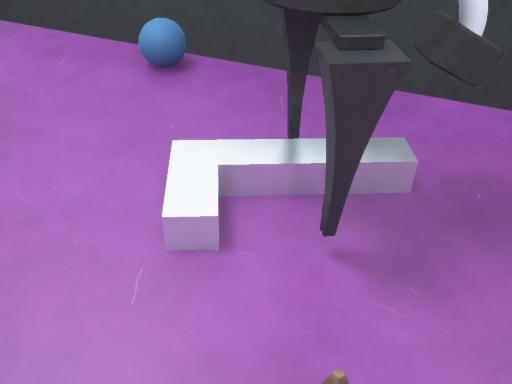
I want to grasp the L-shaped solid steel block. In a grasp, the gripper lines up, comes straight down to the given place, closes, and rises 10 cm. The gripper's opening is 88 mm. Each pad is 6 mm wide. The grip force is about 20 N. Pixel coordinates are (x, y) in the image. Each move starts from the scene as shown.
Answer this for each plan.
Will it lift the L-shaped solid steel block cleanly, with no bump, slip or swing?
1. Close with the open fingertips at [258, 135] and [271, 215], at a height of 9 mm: Yes
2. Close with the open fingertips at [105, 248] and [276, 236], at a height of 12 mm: No
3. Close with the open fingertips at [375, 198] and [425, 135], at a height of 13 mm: No
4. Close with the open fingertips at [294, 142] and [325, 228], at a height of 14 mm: No
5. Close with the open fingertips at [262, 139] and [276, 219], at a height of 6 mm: Yes
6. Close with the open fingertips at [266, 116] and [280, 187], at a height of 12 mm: Yes
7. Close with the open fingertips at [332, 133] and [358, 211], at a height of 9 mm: No
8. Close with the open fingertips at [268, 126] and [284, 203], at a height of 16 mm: Yes
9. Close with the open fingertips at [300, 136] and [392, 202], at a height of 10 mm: No
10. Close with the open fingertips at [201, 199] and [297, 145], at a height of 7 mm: No
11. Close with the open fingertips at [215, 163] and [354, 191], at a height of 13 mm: No
